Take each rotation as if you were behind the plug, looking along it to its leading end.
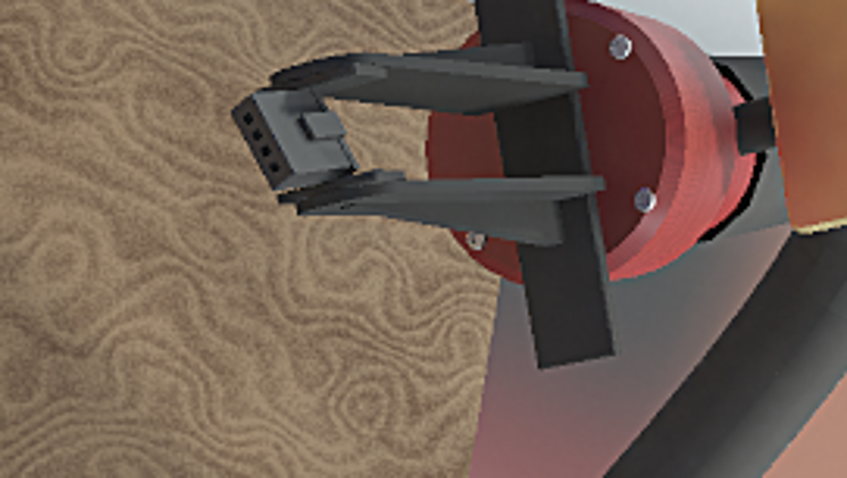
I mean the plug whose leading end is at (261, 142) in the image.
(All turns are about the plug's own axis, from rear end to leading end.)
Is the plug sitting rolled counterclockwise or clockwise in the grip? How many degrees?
Clockwise, 19°

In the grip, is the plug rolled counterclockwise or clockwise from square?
Clockwise
